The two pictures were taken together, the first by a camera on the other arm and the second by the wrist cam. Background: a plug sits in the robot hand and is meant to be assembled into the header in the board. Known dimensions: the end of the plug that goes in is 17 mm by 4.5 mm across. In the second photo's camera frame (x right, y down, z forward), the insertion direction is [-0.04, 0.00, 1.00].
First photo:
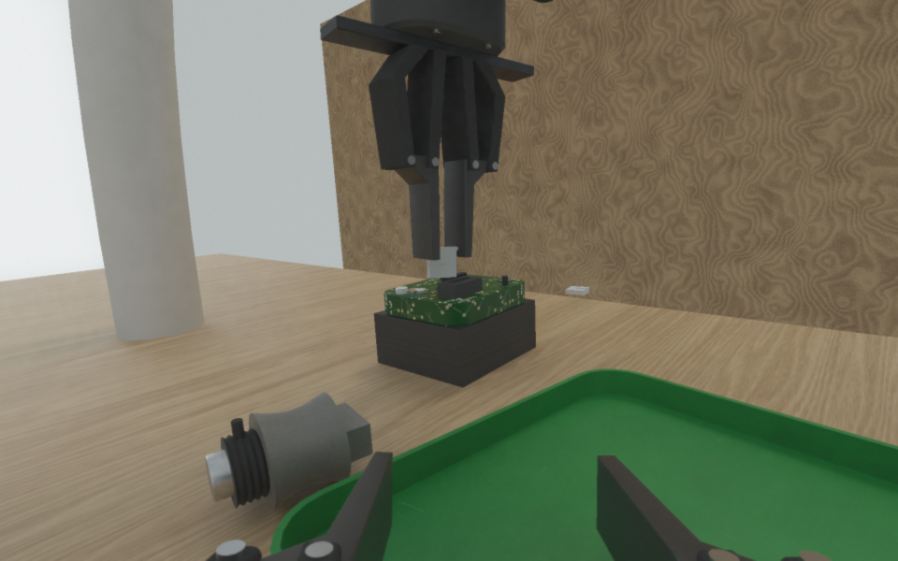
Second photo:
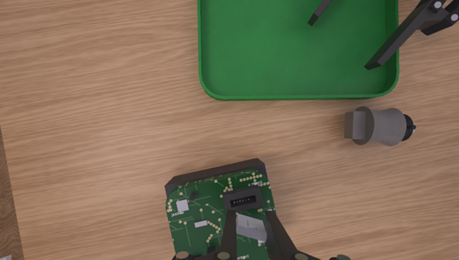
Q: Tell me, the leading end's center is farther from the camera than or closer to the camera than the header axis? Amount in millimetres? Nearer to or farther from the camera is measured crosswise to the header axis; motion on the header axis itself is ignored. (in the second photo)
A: farther, 13 mm
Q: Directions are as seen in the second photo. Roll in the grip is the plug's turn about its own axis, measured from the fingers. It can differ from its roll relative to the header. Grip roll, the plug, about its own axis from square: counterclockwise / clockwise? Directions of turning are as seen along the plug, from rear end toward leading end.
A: clockwise
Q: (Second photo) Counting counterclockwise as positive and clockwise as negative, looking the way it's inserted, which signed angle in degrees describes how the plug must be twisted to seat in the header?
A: 27.8°
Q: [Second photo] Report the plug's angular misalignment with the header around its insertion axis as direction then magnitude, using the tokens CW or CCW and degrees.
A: CW 27.8
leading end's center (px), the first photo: (441, 277)
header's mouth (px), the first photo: (459, 279)
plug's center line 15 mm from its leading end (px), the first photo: (441, 252)
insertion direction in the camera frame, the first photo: [0.05, 0.98, 0.19]
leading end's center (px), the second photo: (249, 220)
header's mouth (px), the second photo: (243, 201)
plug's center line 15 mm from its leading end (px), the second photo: (250, 230)
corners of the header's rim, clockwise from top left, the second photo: (229, 200), (255, 194), (256, 201), (231, 207)
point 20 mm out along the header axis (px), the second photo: (246, 212)
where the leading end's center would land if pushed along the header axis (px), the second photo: (248, 219)
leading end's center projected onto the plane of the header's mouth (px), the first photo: (442, 278)
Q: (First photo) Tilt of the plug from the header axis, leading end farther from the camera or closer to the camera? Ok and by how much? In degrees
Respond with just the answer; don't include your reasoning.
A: closer, 2.2 degrees
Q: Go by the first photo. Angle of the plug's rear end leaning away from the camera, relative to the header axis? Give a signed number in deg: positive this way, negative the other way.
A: 2.2
